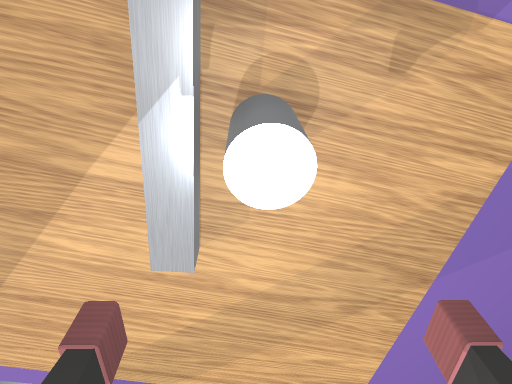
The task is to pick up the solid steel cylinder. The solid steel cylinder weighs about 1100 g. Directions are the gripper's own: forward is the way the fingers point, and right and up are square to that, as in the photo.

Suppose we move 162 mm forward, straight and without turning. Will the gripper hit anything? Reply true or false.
true

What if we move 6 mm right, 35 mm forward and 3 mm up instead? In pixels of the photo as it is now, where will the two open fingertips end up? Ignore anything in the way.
(170, 241) and (400, 241)

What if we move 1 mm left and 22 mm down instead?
(133, 371) and (408, 368)

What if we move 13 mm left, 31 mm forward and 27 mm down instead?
(129, 306) and (344, 305)

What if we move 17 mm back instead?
(100, 380) and (463, 376)
